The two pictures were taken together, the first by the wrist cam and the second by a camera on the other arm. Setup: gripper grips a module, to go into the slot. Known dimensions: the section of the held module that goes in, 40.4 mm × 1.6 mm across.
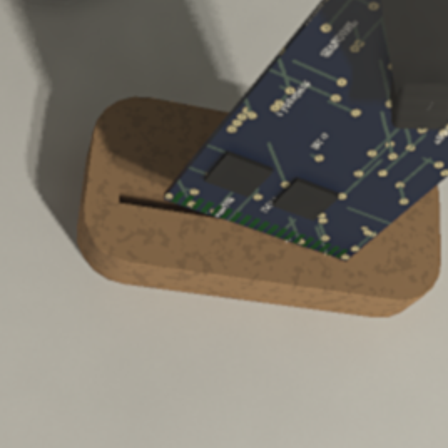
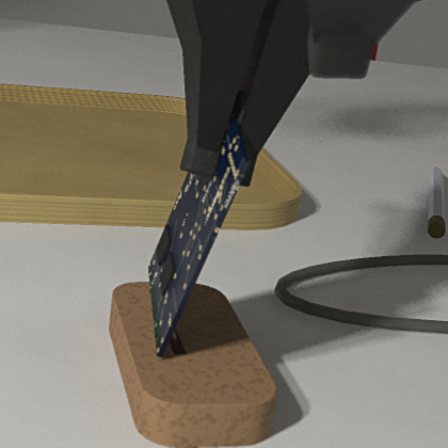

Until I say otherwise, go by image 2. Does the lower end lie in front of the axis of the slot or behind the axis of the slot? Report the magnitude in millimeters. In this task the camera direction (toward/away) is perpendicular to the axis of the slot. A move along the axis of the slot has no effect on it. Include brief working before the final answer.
Image 2: lower end at (154,310), slot at (166,319)
Image 1: lower end at (258,229), slot at (225,211)
Let g be the gap along the axis, d the offset away from image 2's camera, and s the offset to the right in image 2
s ≈ -3.8 mm
In image 2 it looks 2.4 mm out along the axis: 0.9 g + 0.43 d = 2.4
In image 1 it looks 7.2 mm across the axis (right is positive): -0.98 d - 0.2 s = 7.2
Solving: g = 5.8 mm, d = -6.6 mm
Answer: In front, 6.6 mm
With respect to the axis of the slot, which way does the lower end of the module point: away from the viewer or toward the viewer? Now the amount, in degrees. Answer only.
Away, 11°
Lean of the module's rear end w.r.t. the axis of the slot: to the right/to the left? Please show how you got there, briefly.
Lower end at (154,310)
50 mm back along its center line: (216,166)
If it were straight, that would be at (174,143)
The difference has a component of 44.3 px to the right
At about 3.72 px/mm, that's 44.3 / 3.72 = 11.9 mm
Its rear end leans asin(11.9 / 50) = 14° that way, so its lower end points to the left
Answer: Right
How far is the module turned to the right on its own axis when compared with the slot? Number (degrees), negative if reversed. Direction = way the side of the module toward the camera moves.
-3
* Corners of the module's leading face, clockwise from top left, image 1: (164,193), (344,255), (344,262), (163,199)
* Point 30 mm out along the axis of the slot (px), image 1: (266,144)
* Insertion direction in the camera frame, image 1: [-0.31, 0.35, 0.88]
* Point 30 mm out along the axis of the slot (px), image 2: (178,225)
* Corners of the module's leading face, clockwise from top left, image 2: (147,268), (152,269), (162,357), (156,356)
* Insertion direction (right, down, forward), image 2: [-0.13, 0.96, 0.27]
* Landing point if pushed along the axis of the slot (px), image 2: (152,328)
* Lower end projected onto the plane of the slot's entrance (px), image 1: (250,239)
